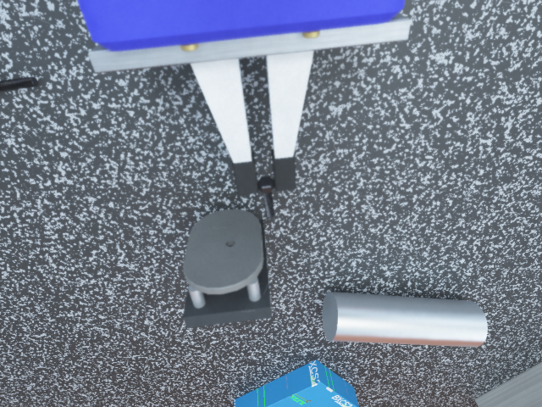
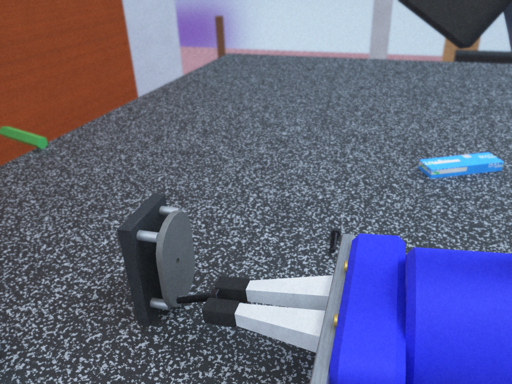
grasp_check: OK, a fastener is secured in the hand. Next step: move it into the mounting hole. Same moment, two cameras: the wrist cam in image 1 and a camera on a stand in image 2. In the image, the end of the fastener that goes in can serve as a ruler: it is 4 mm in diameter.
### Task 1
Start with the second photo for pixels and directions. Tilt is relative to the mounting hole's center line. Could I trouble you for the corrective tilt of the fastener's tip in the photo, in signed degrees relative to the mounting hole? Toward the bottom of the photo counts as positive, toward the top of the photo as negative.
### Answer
-12°

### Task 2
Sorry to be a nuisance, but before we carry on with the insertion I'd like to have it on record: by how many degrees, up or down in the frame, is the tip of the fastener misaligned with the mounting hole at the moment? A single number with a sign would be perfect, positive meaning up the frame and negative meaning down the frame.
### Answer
-12°

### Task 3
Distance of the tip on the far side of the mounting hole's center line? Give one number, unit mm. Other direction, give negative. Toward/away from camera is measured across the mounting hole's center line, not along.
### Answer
-10

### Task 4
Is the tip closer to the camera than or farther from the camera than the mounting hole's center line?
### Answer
closer

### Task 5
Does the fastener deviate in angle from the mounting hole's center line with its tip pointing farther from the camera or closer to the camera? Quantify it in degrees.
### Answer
11° farther

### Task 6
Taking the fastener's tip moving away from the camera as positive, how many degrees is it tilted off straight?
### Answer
11°
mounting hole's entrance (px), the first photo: [230, 243]
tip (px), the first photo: [270, 215]
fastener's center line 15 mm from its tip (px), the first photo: [267, 194]
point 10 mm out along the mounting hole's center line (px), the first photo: [226, 226]
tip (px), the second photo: [178, 299]
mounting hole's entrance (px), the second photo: [177, 262]
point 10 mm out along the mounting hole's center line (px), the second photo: [195, 265]
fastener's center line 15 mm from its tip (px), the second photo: [205, 297]
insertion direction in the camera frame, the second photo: [-0.96, -0.10, 0.26]
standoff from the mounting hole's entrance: 9 mm
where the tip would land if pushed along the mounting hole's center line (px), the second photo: [162, 296]
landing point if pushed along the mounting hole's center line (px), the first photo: [272, 229]
